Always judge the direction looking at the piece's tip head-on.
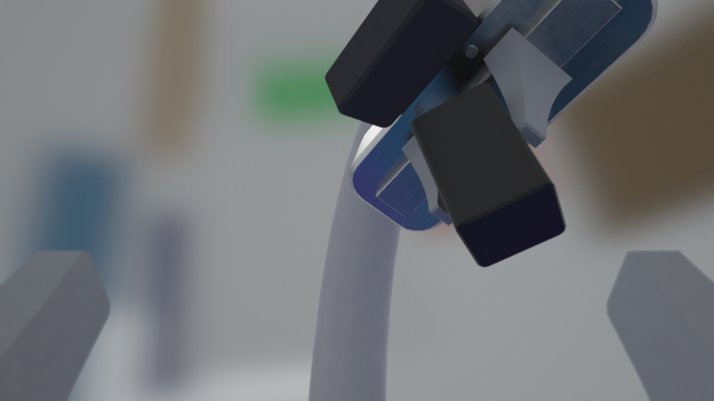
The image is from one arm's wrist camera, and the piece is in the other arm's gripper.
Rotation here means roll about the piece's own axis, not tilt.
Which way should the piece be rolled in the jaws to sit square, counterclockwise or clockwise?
counterclockwise

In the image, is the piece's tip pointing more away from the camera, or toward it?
toward
